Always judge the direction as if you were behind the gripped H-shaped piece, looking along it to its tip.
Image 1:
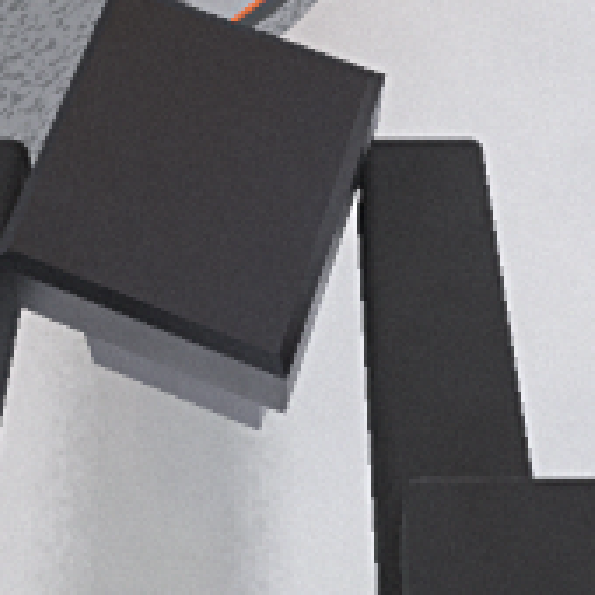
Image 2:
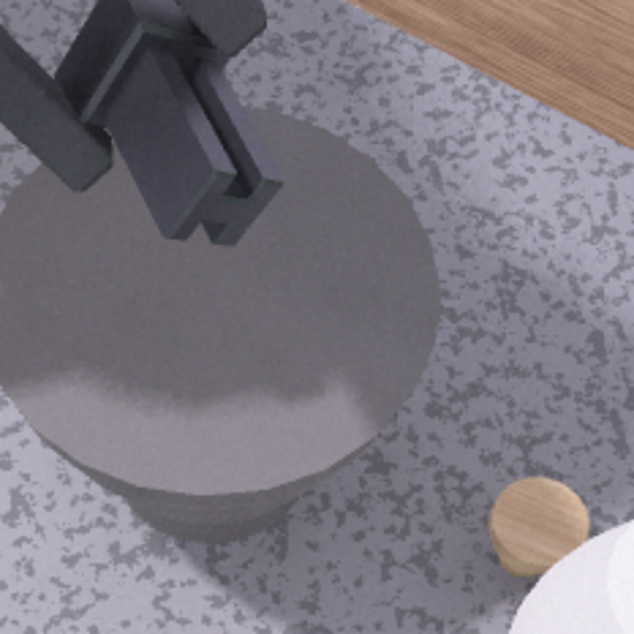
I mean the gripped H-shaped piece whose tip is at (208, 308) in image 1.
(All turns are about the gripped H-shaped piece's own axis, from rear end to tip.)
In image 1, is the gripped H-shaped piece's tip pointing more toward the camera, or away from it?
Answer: away

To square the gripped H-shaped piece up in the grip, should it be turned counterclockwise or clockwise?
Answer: counterclockwise

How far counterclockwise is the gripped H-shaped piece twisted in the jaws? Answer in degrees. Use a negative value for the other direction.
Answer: -19.8
